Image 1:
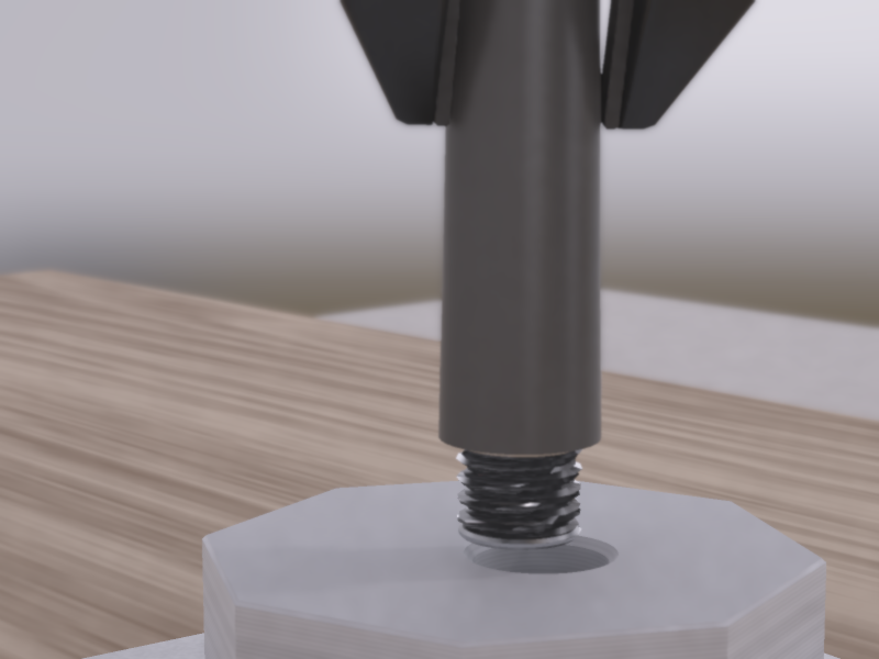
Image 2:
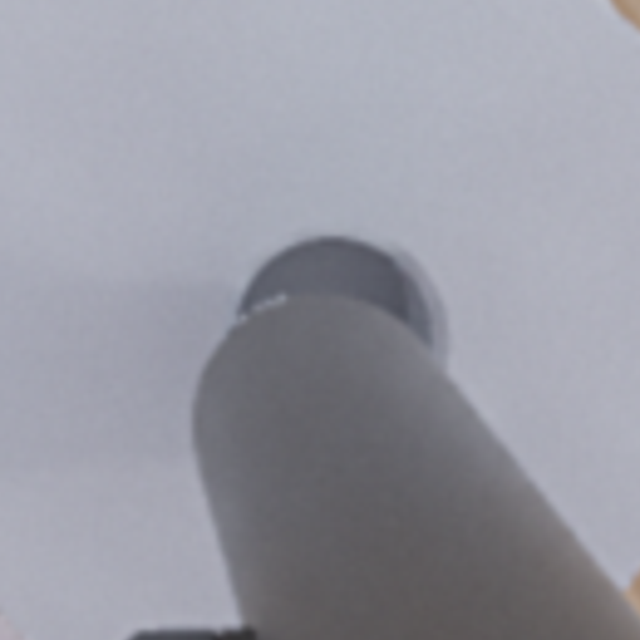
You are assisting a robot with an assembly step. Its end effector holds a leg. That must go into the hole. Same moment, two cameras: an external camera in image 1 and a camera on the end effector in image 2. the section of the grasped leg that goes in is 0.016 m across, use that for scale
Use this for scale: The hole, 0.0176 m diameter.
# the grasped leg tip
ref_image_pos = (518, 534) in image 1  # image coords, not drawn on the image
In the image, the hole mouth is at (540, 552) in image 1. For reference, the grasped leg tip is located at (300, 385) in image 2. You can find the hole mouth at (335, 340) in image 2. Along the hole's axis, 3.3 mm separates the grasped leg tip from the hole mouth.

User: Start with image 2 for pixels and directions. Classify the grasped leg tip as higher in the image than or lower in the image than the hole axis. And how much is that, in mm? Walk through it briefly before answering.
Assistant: Leading end at (300, 385), hole at (335, 340)
Gap along the axis ≈ 3.3 mm
Pushed straight in, it lands at (296, 375)
Its miss has a component of 35.8 px toward the bottom of the picture
Scale that way ≈ 11.64 px/mm
Offset = 35.8 / 11.64 = 3.1 mm
Answer: 3.1 mm lower
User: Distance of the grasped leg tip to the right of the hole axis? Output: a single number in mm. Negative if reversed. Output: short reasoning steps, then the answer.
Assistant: Leading end at (300, 385), hole at (335, 340)
Gap along the axis ≈ 3.3 mm
Pushed straight in, it lands at (296, 375)
Its miss has a component of 40.3 px left
Scale that way ≈ 11.45 px/mm
Offset = 40.3 / 11.45 = 3.5 mm
Answer: -3.5
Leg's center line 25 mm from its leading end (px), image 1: (520, 340)
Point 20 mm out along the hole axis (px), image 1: (541, 400)
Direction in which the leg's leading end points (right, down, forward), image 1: [0.00, 0.99, 0.16]
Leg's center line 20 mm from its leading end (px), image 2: (337, 456)
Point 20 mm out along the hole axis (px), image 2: (375, 399)
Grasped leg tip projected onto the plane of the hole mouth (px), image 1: (518, 560)
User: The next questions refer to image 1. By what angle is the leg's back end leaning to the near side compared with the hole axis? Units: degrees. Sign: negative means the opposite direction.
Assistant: 0
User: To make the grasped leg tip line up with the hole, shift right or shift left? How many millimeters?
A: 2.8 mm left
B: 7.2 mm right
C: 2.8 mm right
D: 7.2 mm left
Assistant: C
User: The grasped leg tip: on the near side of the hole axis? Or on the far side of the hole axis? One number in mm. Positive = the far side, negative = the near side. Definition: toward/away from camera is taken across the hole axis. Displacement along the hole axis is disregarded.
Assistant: -3.7
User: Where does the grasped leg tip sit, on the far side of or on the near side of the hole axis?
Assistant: Near side
